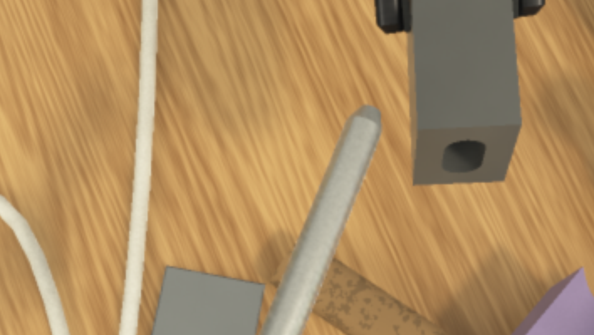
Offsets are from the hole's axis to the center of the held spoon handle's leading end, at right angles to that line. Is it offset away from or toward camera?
Toward
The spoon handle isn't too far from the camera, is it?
No, it isn't.
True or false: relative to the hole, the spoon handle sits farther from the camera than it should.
False
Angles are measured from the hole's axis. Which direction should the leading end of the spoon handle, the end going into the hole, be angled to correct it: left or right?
left
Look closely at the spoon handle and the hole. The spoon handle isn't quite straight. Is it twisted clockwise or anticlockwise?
clockwise
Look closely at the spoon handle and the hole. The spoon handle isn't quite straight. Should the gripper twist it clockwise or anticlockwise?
anticlockwise
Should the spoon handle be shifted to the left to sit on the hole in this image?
No
